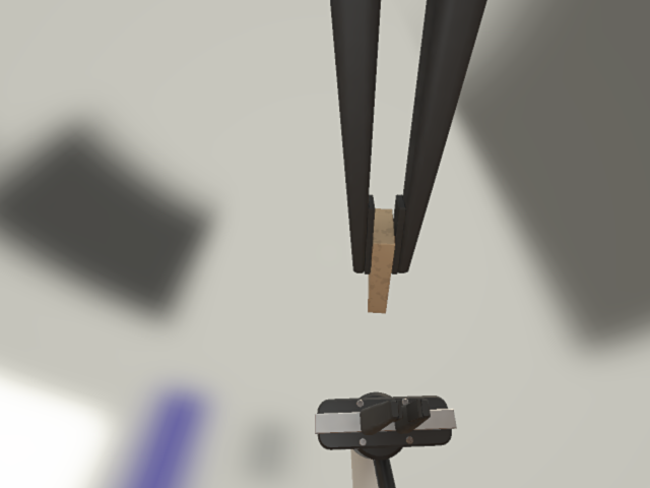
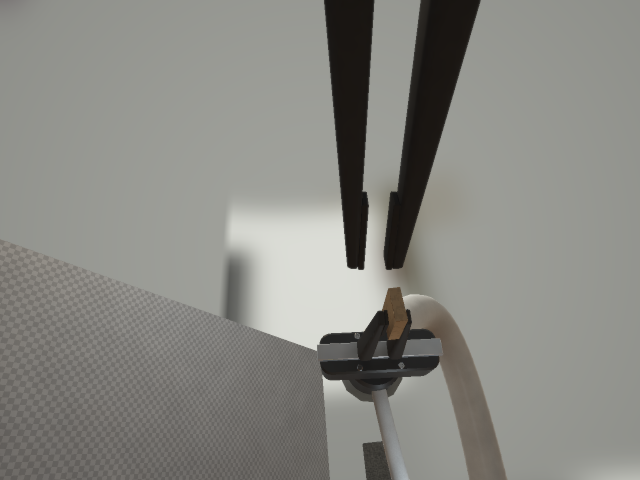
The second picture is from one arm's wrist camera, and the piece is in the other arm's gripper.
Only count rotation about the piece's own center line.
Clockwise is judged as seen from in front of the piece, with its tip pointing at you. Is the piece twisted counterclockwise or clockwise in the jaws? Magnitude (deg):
4° counterclockwise
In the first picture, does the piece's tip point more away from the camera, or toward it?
away
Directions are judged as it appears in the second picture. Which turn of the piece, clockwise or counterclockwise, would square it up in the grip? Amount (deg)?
4° clockwise
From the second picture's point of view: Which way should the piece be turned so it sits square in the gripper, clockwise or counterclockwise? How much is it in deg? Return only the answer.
4° clockwise
